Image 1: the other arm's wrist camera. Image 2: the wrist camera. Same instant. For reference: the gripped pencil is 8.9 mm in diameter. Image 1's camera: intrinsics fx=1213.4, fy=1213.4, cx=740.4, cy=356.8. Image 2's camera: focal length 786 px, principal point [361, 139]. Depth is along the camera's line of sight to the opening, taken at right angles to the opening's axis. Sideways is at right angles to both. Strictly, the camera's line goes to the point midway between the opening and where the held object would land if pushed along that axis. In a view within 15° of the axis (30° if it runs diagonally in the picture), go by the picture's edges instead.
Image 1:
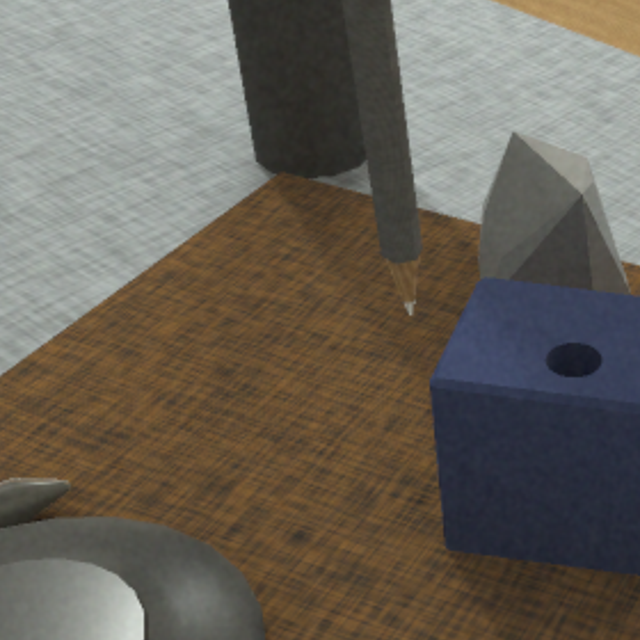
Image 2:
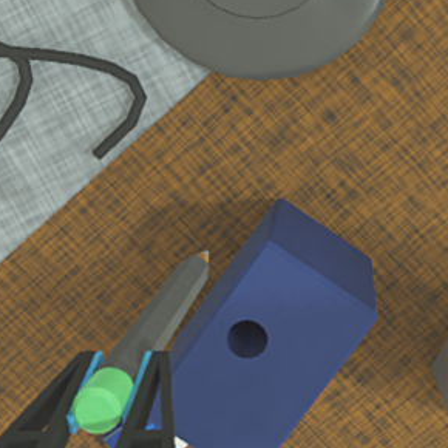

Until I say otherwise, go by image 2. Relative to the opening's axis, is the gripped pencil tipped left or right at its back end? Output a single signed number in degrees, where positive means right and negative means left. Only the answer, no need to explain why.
-2
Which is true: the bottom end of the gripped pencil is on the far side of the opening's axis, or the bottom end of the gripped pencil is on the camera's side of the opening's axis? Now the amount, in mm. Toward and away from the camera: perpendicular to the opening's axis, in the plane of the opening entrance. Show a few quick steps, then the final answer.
Image 2: leading end at [206, 252], opening at [247, 339]
Image 1: leading end at [410, 314], opening at [573, 359]
Let g be the gap along the axis, d the offset away from image 2's camera, and s the offset to the right in image 2
s ≈ -23.0 mm
In image 2 it looks -21.9 mm out along the axis: 0.43 g + 0.9 d + 0.08 s = -21.9
In image 1 it looks 10.5 mm out along the axis: 0.79 g + 0.02 d + 0.62 s = 10.5
Solving: g = 32.3 mm, d = -37.7 mm
=> Camera's side, 37.7 mm
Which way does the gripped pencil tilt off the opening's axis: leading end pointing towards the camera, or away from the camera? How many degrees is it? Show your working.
If it were straight, the gripped pencil would be seen about 21° from end-on
It's seen about 20° from end-on
Its back end leans 21 - 20 = 1° towards the camera, so its leading end points away from the camera
=> Away, 1 deg
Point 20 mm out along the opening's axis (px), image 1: [573, 297]
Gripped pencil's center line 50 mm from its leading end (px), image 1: [383, 118]
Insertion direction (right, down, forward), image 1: [-0.08, 0.79, 0.61]
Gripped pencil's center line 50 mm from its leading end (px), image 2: [166, 309]
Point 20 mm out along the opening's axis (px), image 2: [239, 364]
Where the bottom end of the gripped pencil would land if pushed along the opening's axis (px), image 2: [222, 222]
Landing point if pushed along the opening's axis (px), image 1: [421, 422]
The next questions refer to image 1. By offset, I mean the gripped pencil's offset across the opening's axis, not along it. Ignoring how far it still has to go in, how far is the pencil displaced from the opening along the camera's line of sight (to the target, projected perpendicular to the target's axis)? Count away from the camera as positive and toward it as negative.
-21.6 mm
